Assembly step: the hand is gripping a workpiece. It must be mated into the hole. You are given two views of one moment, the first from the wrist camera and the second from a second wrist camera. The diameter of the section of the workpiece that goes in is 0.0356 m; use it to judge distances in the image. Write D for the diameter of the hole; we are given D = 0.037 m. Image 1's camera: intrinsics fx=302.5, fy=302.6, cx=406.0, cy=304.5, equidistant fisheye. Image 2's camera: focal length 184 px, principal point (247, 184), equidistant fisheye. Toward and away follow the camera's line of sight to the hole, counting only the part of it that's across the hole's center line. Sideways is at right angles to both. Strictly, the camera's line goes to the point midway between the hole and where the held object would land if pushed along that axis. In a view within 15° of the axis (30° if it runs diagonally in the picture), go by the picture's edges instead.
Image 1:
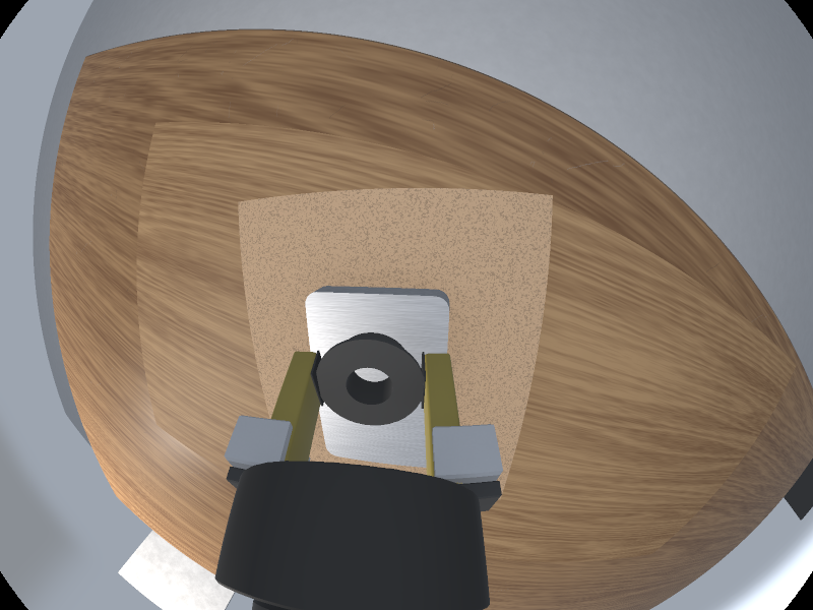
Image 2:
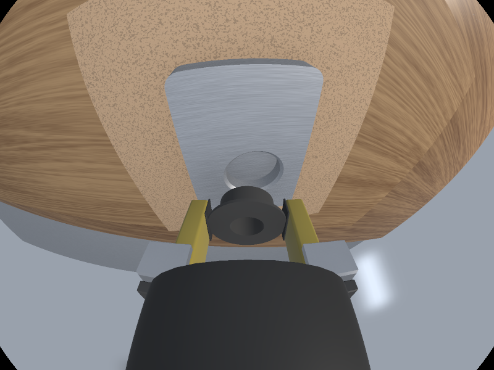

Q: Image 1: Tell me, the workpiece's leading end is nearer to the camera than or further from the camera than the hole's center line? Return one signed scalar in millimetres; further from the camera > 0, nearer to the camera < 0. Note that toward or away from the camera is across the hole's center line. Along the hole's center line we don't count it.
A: -14.5

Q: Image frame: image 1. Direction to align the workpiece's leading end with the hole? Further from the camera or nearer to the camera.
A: further

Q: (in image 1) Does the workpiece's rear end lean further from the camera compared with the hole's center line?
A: yes

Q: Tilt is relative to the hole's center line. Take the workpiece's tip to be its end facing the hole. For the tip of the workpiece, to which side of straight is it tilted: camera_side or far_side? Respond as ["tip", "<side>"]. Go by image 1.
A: ["tip", "camera_side"]
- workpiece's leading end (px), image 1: (373, 364)
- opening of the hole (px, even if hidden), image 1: (368, 371)
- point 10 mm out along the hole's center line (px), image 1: (363, 380)
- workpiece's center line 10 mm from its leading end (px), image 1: (371, 376)
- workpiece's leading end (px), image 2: (246, 205)
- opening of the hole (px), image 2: (254, 174)
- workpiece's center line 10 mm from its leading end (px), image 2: (247, 217)
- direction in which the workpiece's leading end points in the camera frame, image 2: [0.00, -0.69, 0.72]
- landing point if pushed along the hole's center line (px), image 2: (243, 187)
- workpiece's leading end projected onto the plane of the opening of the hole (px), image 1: (379, 351)

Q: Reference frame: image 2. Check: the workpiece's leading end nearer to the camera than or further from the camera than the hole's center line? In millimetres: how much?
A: 11.6 mm further
